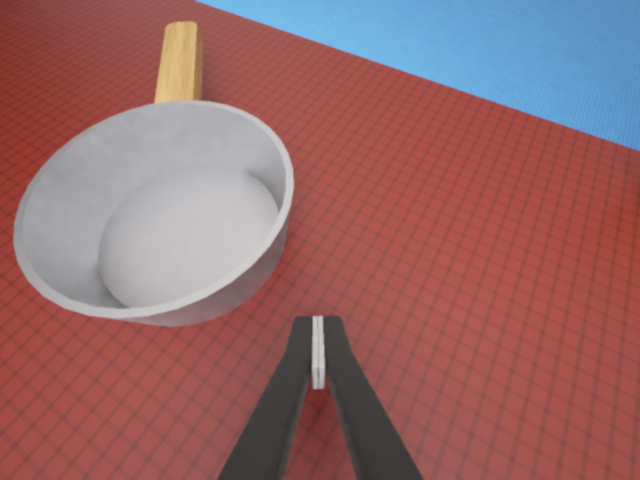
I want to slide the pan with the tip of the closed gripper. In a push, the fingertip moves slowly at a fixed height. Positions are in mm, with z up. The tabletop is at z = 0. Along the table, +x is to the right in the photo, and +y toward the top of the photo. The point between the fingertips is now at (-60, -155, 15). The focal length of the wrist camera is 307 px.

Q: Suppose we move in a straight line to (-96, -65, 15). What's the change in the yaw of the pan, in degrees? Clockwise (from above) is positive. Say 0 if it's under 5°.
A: -33

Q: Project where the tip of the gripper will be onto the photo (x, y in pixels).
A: (258, 175)

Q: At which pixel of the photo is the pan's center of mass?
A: (184, 207)

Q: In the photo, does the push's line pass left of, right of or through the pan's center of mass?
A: Right of it
